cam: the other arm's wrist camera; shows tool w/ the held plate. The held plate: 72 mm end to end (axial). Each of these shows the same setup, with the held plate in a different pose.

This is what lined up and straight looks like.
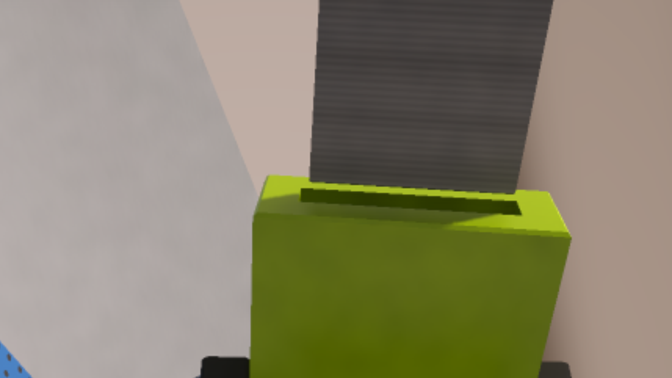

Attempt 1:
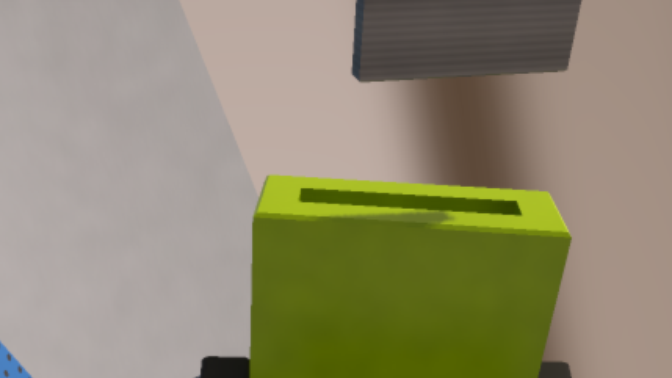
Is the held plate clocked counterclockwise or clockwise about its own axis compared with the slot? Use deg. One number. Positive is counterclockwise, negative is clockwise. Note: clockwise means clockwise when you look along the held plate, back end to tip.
17.8

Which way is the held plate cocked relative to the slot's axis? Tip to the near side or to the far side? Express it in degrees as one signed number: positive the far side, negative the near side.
2.7

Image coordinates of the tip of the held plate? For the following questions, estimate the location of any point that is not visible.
(460, 74)

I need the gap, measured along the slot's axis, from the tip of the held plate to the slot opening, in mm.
12.8 mm

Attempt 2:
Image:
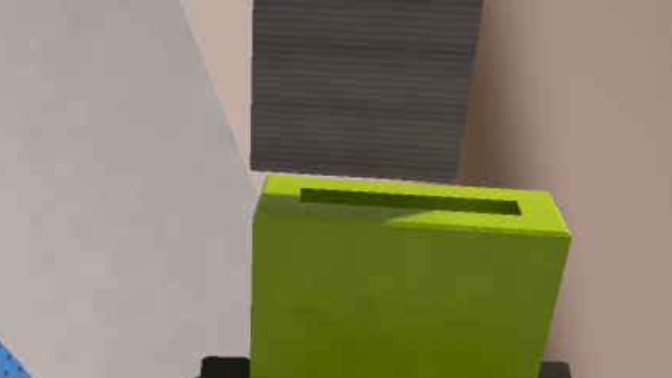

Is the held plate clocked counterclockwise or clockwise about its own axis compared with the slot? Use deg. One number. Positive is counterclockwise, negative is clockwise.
0.0

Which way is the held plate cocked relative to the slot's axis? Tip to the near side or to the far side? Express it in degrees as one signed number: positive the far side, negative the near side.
0.0

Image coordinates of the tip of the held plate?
(351, 173)

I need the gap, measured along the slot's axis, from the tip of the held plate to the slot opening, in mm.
2.6 mm

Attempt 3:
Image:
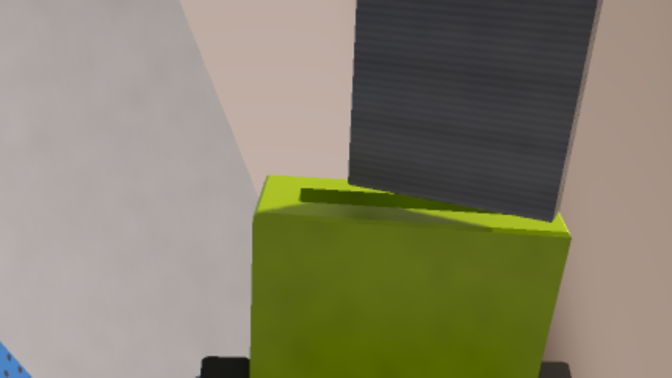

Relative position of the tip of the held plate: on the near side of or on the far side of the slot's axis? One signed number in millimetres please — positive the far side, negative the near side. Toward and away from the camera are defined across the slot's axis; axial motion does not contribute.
-3.5

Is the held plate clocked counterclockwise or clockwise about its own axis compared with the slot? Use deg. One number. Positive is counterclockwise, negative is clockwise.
-22.8

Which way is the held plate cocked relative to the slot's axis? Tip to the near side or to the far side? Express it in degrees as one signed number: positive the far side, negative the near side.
3.4

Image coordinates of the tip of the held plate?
(449, 199)

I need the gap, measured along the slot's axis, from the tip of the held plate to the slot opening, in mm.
1.8 mm

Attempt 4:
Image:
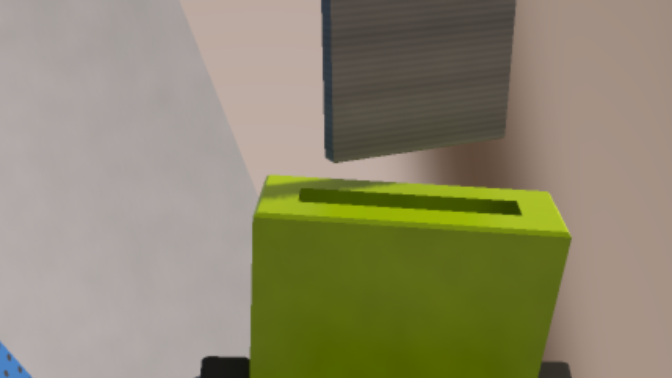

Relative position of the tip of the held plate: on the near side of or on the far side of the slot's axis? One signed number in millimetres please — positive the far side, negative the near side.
9.3

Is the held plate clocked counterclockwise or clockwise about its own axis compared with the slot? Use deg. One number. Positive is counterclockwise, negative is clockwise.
24.8

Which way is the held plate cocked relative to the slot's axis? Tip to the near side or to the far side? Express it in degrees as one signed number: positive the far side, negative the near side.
-2.5

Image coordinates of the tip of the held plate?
(416, 148)

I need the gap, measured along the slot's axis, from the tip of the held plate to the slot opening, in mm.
2.9 mm
